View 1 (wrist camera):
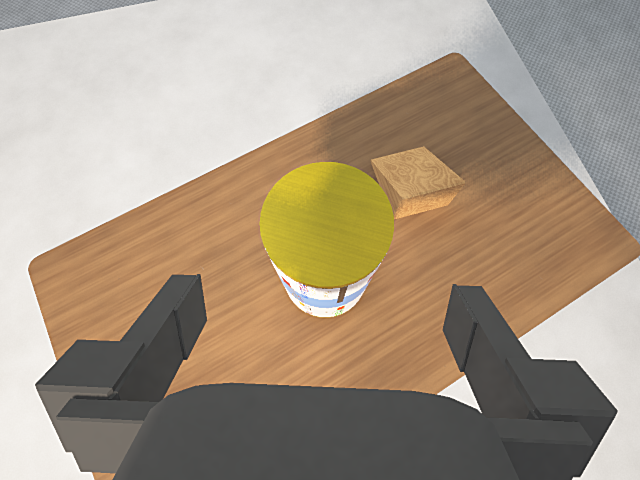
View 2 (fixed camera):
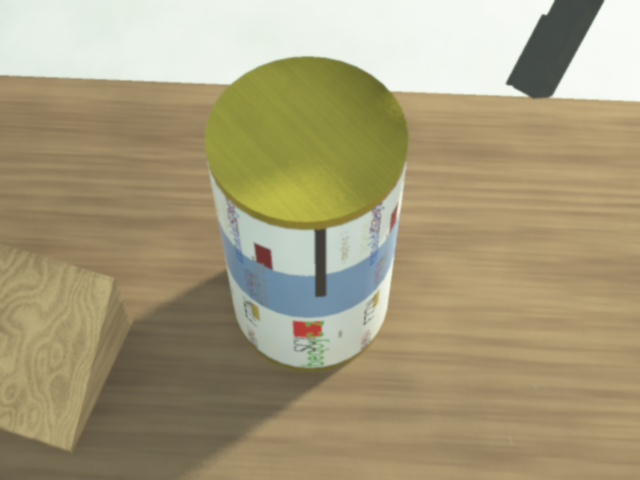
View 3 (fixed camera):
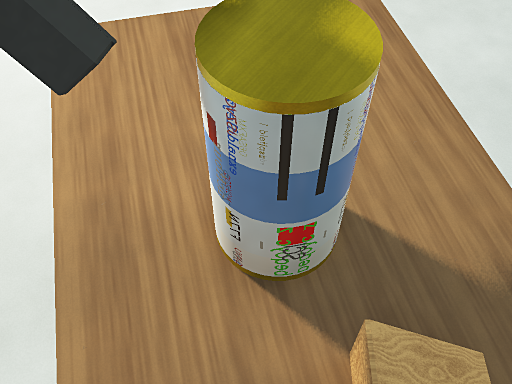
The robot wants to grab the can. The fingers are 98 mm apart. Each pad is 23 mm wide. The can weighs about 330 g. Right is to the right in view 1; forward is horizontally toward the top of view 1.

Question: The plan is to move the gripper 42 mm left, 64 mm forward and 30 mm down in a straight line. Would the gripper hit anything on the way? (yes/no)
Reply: yes
